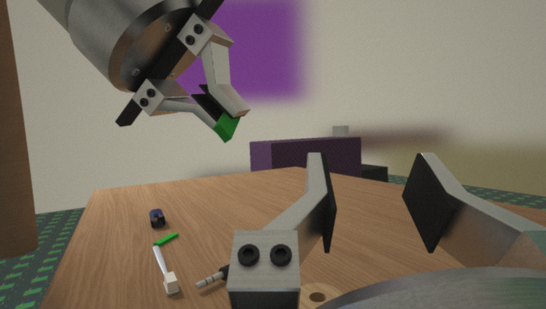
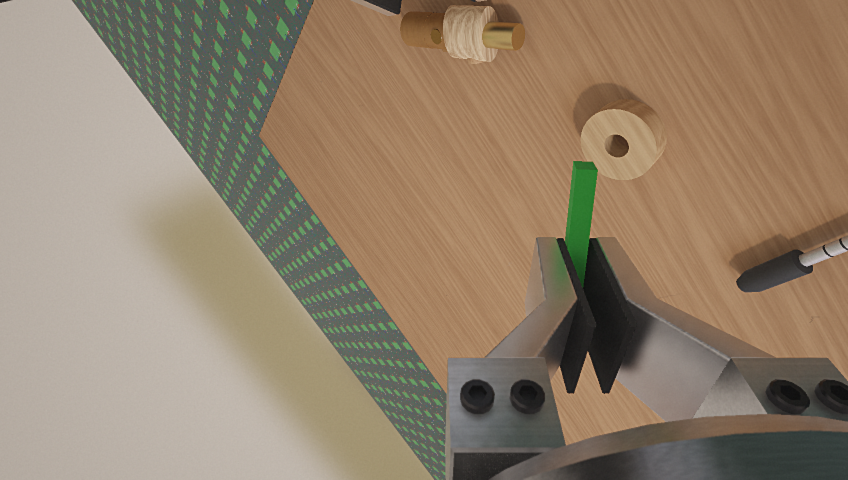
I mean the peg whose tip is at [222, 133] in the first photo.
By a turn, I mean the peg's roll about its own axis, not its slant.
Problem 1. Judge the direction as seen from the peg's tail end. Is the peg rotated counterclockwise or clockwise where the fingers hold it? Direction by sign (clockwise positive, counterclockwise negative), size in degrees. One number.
-13

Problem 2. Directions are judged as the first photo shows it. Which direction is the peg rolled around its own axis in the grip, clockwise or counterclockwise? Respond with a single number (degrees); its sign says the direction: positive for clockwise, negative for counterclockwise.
13

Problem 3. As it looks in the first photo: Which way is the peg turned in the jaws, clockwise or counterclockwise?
Clockwise
